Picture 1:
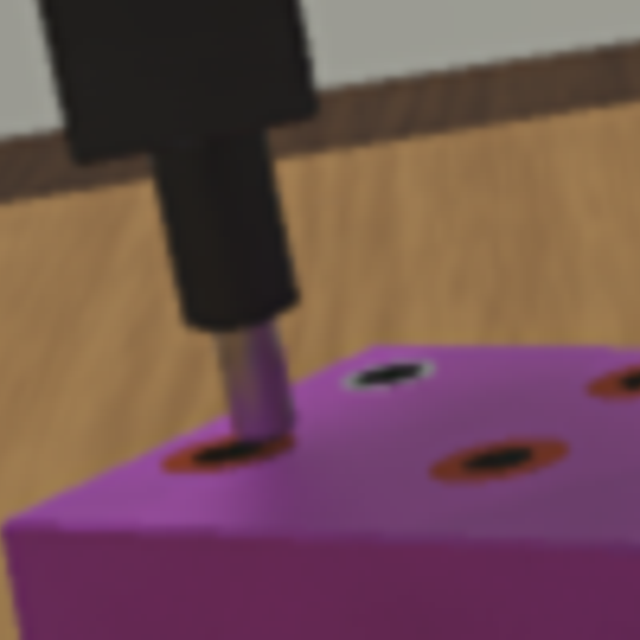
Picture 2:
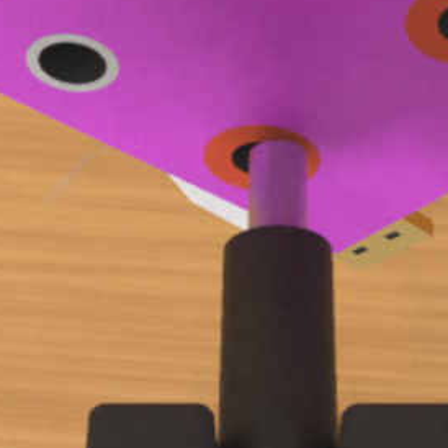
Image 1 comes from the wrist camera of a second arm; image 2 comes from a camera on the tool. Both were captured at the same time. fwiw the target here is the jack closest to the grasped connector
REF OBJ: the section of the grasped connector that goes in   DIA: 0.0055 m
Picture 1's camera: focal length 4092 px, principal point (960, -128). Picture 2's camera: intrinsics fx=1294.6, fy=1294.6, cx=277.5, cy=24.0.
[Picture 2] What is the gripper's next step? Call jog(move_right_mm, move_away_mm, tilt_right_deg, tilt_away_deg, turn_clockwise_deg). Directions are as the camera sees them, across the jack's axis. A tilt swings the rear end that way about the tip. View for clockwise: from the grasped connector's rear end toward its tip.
jog(-1.5, 3.5, -3, -2, 0)
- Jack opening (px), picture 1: (227, 453)
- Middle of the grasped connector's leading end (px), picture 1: (267, 437)
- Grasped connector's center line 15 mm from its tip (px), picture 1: (232, 265)
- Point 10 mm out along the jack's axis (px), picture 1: (208, 337)
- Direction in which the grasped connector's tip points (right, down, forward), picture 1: [0.16, 0.97, 0.18]
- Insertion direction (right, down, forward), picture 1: [0.14, 0.98, 0.14]
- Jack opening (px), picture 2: (261, 158)
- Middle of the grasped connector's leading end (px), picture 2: (277, 148)
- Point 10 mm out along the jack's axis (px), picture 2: (256, 248)
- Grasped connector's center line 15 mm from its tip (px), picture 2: (277, 292)
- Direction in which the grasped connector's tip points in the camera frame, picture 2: [0.00, -0.78, 0.62]
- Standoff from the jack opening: 1.1 mm
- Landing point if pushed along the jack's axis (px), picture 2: (278, 139)
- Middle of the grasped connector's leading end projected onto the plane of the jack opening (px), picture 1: (269, 450)
